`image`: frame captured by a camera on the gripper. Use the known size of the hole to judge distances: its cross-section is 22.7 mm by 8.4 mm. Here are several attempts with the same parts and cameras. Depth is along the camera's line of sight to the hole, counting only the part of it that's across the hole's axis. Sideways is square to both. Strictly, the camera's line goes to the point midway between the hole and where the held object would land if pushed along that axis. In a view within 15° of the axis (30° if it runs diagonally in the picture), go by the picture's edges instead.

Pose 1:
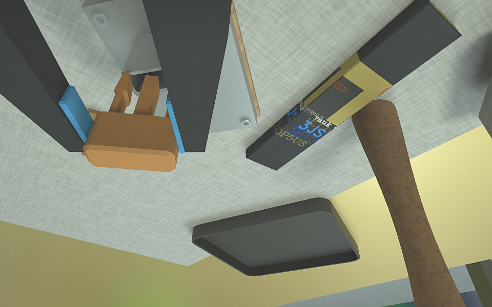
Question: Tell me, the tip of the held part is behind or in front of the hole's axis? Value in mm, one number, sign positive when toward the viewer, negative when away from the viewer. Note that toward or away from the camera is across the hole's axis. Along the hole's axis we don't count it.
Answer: 2

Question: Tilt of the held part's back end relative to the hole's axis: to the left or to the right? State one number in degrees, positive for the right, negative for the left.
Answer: 0

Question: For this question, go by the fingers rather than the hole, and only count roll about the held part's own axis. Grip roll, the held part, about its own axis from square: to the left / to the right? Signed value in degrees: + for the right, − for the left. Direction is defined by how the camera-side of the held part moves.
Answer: 8
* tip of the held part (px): (153, 83)
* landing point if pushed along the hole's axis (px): (155, 73)

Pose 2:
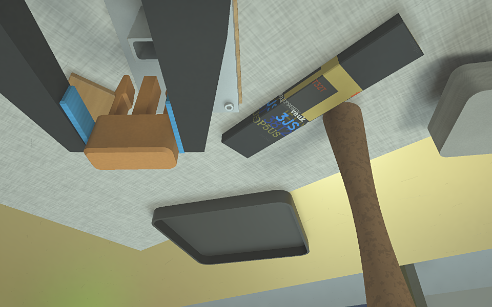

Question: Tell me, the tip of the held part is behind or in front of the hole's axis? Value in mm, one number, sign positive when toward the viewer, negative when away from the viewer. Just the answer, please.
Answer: 0

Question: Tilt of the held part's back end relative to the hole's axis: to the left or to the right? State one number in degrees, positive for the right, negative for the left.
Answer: 0

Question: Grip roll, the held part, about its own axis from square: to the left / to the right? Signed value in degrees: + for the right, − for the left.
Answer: -1
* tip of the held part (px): (153, 83)
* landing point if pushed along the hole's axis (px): (162, 50)
